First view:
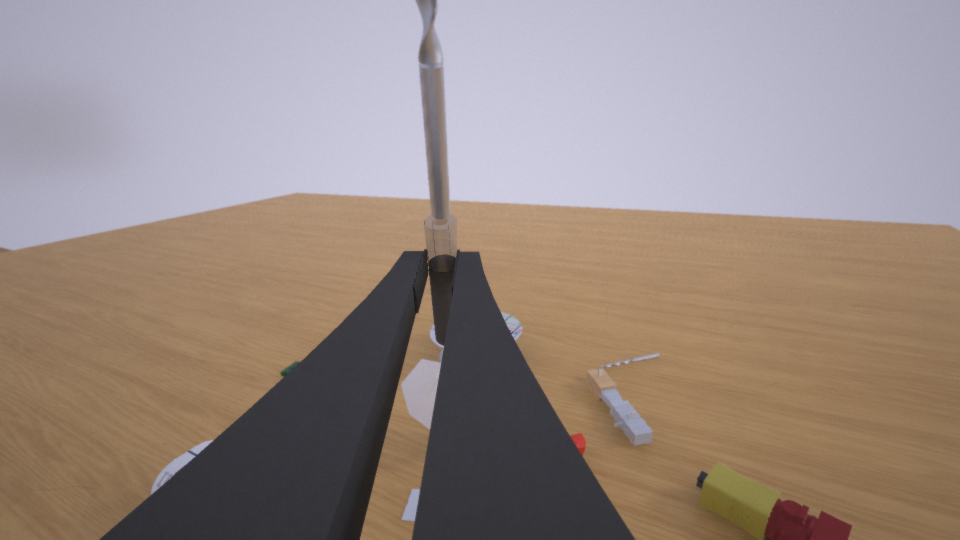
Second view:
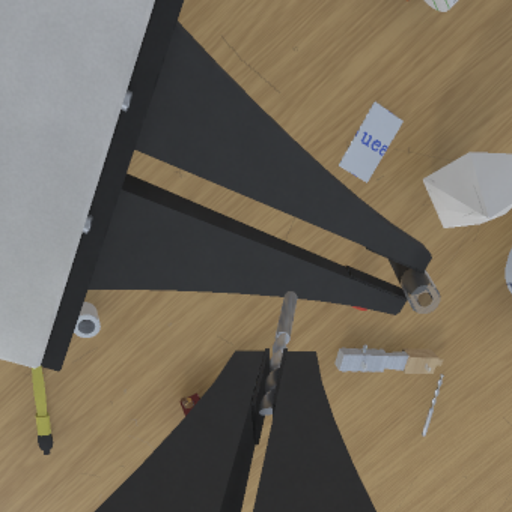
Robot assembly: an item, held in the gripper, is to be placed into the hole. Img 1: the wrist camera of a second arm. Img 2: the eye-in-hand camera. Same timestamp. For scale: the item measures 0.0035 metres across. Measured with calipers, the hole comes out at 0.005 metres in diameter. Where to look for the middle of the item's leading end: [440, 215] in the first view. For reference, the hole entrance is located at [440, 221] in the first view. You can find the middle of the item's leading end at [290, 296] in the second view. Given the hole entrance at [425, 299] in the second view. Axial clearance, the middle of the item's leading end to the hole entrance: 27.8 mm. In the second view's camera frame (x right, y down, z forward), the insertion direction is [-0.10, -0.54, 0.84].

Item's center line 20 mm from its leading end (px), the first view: [433, 107]
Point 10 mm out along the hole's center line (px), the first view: [438, 191]
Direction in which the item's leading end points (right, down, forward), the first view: [-0.01, 0.72, 0.69]
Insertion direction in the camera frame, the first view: [0.01, 0.80, 0.60]
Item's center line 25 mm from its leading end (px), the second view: [282, 336]
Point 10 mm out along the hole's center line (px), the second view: [432, 312]
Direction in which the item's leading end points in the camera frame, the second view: [0.01, -0.51, 0.86]
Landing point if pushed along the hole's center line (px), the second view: [286, 260]
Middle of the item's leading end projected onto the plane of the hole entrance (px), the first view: [449, 325]

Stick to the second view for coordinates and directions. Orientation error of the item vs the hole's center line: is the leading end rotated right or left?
Right

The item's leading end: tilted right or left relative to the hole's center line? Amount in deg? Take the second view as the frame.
6° right

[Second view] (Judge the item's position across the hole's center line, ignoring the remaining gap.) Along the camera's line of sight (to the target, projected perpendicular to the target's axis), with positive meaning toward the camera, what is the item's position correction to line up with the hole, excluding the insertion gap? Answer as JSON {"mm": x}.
{"mm": -28}

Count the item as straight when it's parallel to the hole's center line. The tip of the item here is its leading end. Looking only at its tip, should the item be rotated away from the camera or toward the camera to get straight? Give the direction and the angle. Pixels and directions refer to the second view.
Toward the camera, 4°

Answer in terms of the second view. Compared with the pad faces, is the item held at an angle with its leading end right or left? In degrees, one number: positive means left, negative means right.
1
